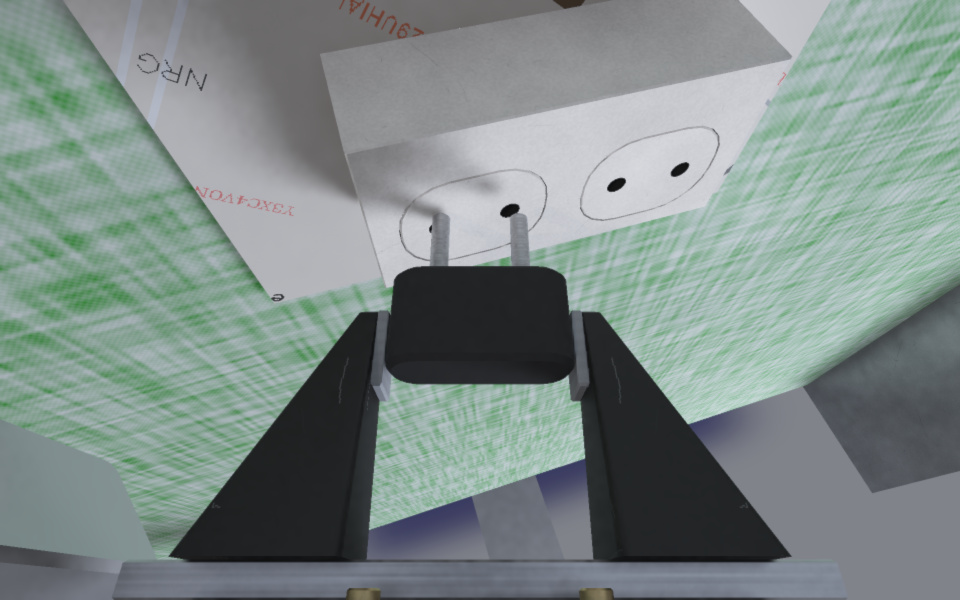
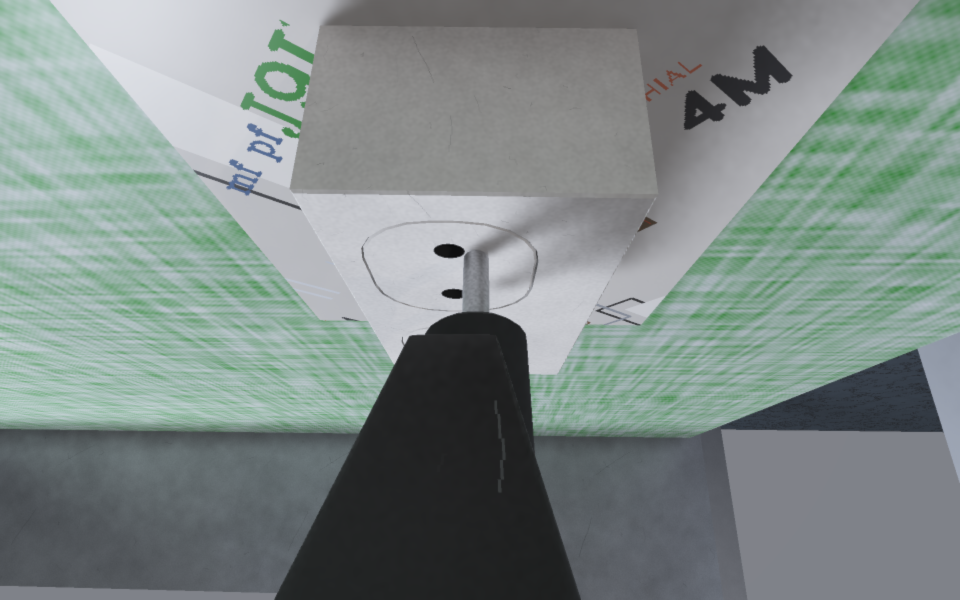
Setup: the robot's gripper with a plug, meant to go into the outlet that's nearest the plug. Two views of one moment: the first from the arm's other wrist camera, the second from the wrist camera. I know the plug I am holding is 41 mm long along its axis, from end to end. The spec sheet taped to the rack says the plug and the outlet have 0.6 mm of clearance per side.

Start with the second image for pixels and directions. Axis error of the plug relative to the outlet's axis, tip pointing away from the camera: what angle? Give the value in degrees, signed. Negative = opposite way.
17
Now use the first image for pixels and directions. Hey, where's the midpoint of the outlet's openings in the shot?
[474, 219]
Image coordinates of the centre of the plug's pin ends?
[480, 217]
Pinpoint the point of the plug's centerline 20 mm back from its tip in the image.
[480, 285]
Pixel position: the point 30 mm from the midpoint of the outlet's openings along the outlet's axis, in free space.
[512, 317]
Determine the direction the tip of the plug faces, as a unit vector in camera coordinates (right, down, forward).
[0.00, -0.86, 0.51]
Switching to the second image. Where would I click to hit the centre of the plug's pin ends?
[476, 292]
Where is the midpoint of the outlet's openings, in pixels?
[452, 274]
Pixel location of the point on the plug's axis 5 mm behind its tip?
[476, 313]
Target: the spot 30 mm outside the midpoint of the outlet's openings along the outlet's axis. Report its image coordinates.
[445, 436]
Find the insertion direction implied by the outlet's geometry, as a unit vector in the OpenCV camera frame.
[0.02, -0.93, 0.38]
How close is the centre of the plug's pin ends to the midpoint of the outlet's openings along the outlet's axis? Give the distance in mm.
3.4 mm
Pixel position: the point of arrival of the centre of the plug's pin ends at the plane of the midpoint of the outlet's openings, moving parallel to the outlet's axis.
[476, 275]
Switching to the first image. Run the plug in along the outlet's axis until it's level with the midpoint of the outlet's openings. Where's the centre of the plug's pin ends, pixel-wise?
[475, 206]
